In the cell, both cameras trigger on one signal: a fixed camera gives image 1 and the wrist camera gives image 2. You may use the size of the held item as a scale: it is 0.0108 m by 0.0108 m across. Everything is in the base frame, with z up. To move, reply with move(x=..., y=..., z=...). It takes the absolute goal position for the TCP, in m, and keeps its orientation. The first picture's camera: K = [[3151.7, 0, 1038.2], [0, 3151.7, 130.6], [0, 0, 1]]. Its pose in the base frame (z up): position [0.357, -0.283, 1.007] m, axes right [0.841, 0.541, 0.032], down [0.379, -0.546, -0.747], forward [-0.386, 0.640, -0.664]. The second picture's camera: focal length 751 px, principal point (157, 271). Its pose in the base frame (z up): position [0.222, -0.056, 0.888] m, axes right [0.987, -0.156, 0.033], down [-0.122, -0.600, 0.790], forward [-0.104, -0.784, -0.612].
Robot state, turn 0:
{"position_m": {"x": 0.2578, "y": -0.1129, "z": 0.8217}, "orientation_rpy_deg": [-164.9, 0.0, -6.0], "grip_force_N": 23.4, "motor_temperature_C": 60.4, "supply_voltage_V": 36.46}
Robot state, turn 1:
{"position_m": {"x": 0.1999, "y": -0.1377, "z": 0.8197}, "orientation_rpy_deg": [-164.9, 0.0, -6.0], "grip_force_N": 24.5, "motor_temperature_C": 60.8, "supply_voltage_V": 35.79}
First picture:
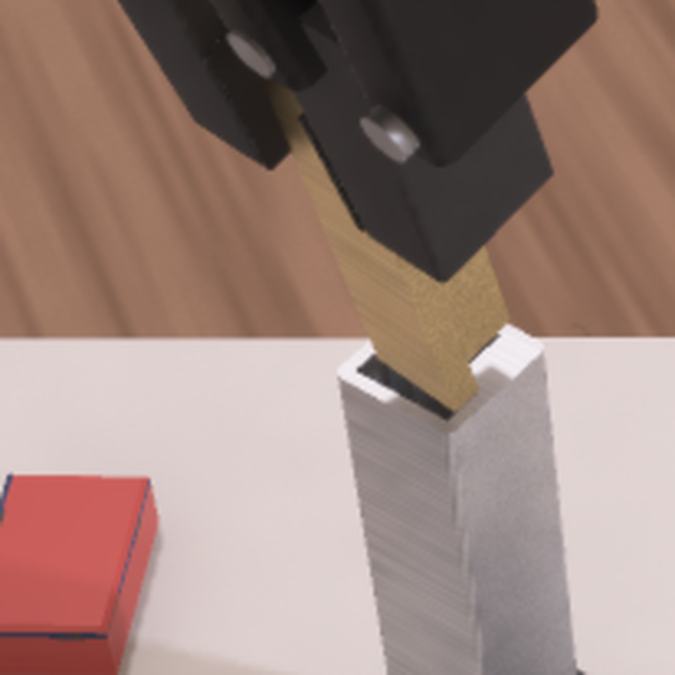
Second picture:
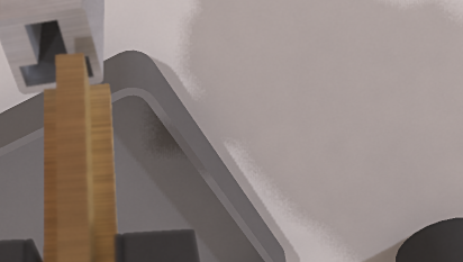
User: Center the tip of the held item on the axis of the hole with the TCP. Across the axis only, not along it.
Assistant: move(x=0.1961, y=-0.1361, z=0.8197)
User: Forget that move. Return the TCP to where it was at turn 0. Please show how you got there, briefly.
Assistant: Now at {"x": 0.1999, "y": -0.1377, "z": 0.8197}
Move by {"x": 0.0579, "y": 0.0248, "z": 0.0020}
x: 0.1999 + 0.0579 = 0.2578
y: -0.1377 + 0.0248 = -0.1129
z: 0.8197 + 0.0020 = 0.8217
Final answer: move(x=0.2578, y=-0.1129, z=0.8217)
